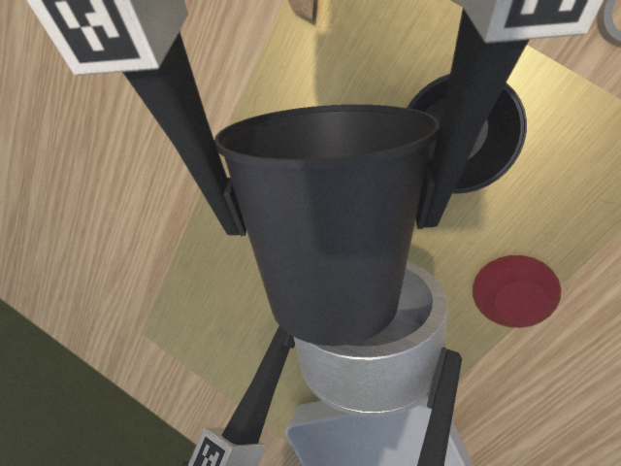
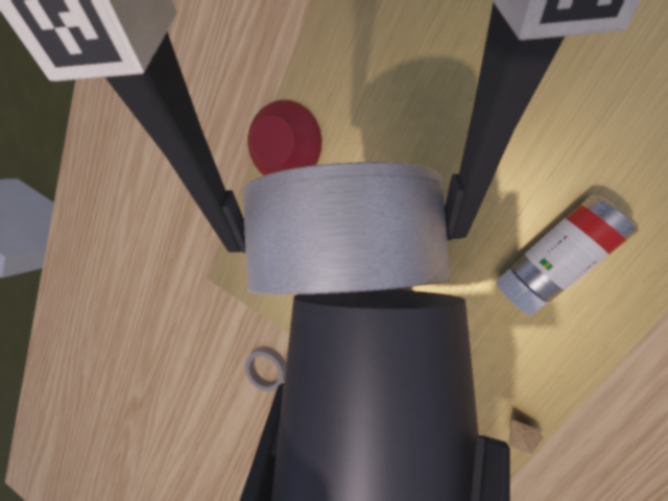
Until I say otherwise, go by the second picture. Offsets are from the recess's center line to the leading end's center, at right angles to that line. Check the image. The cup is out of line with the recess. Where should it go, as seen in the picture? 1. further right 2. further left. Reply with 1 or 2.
2
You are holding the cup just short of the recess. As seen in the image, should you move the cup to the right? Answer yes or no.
No
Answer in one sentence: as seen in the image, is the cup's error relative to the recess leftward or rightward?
Its error is rightward.
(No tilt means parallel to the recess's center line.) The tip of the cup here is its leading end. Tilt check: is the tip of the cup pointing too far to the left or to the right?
right
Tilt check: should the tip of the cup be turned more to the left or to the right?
left
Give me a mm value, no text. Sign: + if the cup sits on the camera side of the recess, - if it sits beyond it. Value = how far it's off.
8.8
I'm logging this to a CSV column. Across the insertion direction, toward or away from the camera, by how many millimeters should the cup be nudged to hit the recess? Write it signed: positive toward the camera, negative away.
-8.8
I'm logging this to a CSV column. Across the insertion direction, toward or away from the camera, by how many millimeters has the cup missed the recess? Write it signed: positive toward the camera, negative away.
8.8
